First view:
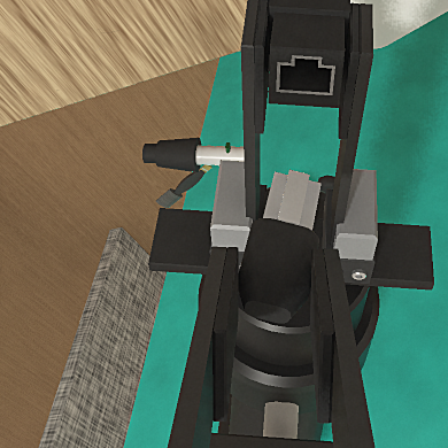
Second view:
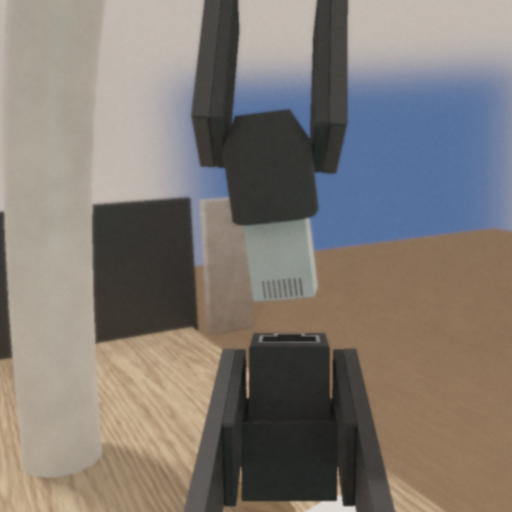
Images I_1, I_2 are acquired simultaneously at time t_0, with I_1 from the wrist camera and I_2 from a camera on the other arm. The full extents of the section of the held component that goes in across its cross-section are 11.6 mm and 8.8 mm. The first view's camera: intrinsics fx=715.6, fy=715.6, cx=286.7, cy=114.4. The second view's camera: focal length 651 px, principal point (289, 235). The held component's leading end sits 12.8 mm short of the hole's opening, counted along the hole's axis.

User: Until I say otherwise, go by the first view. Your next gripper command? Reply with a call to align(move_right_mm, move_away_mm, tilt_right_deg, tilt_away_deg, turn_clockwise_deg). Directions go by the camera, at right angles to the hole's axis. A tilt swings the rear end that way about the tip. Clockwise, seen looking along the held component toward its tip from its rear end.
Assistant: align(0.8, -22.7, 7, -9, -8)
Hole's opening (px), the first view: (305, 79)
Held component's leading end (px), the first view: (295, 184)
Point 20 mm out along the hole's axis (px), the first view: (302, 132)
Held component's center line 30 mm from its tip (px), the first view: (271, 292)
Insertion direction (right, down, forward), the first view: [0.05, -0.62, 0.79]
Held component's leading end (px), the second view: (286, 294)
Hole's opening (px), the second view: (289, 338)
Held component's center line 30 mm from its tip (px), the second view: (265, 138)
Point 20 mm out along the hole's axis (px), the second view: (289, 251)
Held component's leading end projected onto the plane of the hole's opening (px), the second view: (286, 361)
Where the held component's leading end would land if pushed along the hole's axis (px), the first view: (297, 150)
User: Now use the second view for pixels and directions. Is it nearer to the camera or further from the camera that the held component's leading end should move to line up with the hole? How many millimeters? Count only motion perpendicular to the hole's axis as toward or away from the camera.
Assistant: Further, 22.8 mm
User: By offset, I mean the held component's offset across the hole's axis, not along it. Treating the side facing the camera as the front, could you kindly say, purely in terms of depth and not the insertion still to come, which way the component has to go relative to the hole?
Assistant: Toward the back
